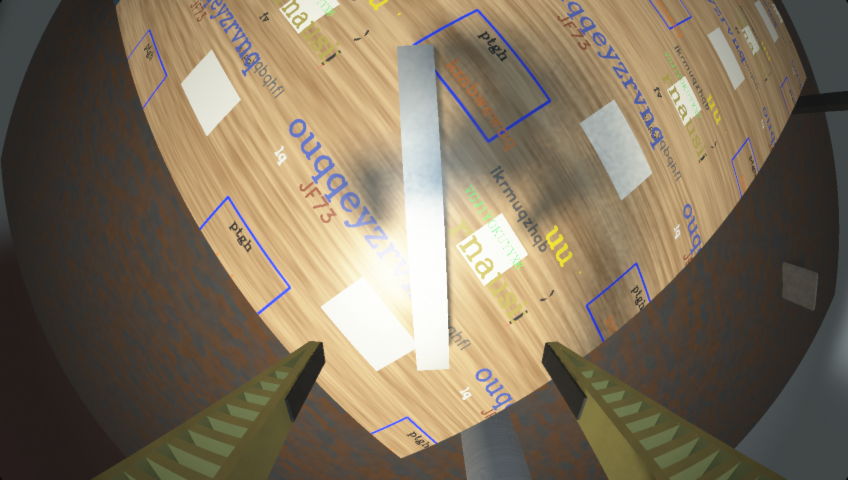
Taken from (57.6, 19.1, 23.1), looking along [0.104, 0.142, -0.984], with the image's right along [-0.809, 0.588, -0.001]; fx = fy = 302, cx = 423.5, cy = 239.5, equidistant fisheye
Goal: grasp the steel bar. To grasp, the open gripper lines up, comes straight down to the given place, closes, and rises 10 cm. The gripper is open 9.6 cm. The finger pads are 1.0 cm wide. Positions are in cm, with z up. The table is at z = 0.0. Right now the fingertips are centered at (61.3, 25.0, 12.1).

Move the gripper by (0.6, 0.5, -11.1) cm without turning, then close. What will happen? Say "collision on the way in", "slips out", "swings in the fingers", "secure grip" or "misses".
swings in the fingers

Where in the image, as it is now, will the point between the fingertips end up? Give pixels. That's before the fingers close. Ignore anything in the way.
(428, 288)

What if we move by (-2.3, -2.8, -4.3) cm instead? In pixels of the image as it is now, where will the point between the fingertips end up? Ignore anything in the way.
(436, 251)
